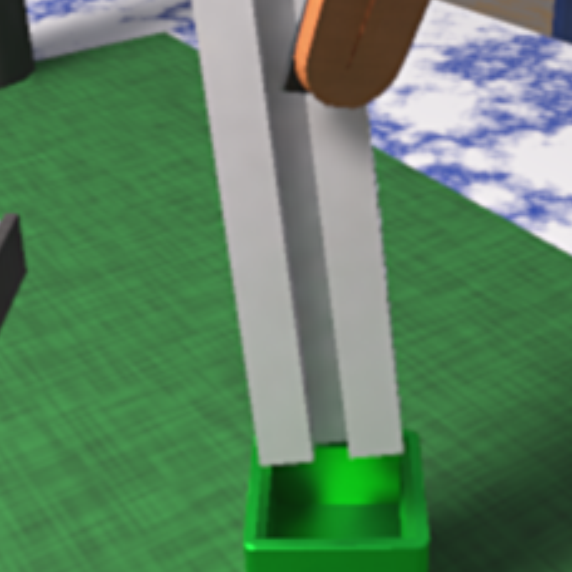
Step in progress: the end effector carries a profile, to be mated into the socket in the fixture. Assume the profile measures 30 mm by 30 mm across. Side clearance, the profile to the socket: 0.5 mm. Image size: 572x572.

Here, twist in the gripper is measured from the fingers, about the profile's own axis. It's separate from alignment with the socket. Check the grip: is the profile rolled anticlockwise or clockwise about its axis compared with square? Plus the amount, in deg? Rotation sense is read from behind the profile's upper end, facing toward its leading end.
clockwise, 27.2°

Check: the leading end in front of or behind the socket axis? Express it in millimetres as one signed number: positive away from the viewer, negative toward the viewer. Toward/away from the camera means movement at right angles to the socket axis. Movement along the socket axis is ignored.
0
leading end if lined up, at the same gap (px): (335, 429)
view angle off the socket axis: 48.8°
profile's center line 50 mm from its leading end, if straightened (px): (329, 230)
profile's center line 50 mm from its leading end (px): (306, 210)
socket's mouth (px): (336, 484)

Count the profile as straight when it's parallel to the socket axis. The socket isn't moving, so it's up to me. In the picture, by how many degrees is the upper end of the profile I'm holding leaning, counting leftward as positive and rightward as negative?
5.5°
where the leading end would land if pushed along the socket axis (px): (334, 484)

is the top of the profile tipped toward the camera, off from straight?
no
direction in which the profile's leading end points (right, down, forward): [0.12, 0.95, 0.29]
